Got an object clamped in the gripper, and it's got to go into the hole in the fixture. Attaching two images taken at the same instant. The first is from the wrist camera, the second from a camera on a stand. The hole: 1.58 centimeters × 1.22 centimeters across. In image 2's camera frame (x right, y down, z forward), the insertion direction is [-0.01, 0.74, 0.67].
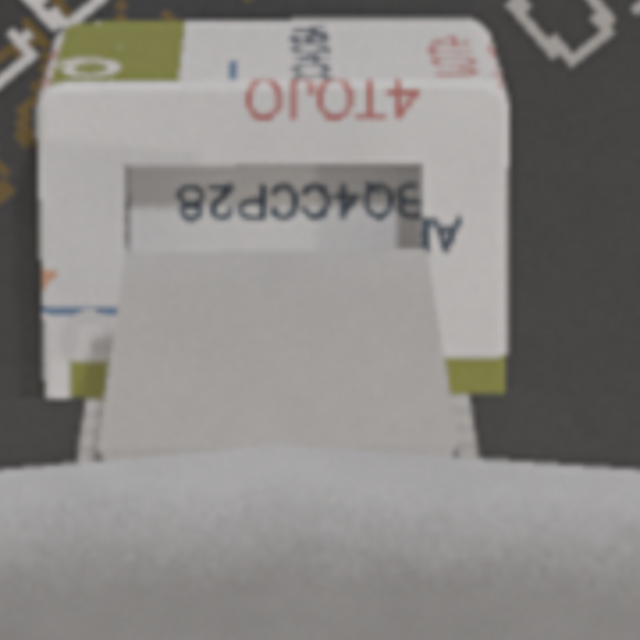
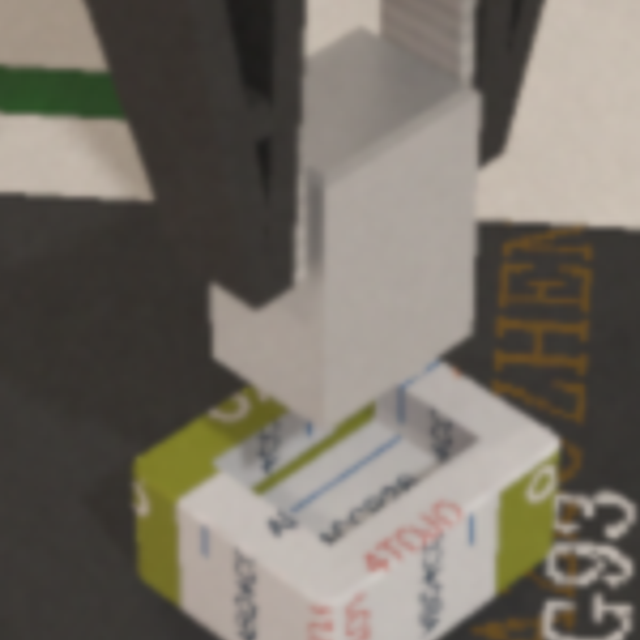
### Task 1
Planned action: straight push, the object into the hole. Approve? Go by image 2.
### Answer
Yes. It's lined up and straight, so slide it straight in.
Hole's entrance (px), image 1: [274, 272]
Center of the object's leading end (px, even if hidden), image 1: [277, 352]
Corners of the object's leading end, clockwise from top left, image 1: [138, 259], [413, 256], [413, 443], [142, 446]
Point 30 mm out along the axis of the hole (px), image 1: [274, 552]
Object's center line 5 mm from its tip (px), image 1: [277, 396]
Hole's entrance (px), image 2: [347, 451]
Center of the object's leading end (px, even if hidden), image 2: [343, 351]
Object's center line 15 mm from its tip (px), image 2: [343, 185]
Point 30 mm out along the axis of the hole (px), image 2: [347, 120]
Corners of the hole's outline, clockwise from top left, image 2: [211, 463], [363, 362], [481, 439], [329, 545]
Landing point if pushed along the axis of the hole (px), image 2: [343, 450]
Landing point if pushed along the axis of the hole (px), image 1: [276, 276]
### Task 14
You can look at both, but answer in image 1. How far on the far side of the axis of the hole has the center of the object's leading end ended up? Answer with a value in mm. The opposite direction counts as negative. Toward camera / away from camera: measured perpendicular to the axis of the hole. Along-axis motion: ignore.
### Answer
0
